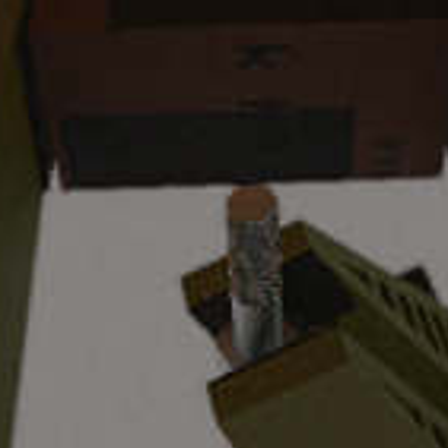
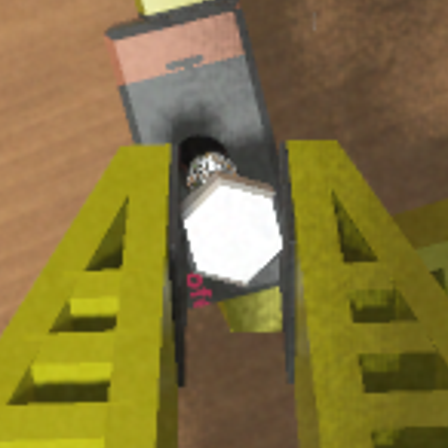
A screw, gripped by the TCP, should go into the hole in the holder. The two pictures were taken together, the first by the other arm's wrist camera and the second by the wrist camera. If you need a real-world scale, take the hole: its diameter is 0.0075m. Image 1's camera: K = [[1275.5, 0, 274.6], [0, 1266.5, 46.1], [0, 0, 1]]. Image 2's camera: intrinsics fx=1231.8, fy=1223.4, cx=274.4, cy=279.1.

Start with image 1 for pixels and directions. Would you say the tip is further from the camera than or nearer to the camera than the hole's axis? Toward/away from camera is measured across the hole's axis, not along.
Nearer

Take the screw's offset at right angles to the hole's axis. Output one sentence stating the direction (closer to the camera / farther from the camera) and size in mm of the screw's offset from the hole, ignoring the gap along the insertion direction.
The screw is 1.3 mm closer to the camera.

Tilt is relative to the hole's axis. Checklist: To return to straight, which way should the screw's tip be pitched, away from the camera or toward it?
The tip should be pitched 2.9° toward the camera.

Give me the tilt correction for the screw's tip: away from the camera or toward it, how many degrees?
Toward the camera, 2.9°
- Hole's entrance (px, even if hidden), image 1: (250, 118)
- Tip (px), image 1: (251, 201)
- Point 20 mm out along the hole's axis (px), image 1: (254, 236)
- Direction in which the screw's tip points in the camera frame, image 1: [-0.02, -0.75, -0.66]
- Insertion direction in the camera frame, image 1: [-0.01, -0.71, -0.70]
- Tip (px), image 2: (212, 177)
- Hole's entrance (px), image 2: (200, 164)
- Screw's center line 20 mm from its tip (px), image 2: (225, 212)
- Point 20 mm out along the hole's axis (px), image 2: (201, 195)
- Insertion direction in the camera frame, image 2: [-0.06, -0.26, 0.96]
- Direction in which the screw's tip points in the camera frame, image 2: [-0.12, -0.25, 0.96]
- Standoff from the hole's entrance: 11.9 mm
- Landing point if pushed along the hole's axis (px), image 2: (210, 160)
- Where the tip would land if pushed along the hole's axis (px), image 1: (249, 128)

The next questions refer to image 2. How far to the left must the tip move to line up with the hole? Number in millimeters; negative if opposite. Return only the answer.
1.3

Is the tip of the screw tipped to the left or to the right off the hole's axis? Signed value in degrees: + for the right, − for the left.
-2.9

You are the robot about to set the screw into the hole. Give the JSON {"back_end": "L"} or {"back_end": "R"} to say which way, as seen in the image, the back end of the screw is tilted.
{"back_end": "R"}
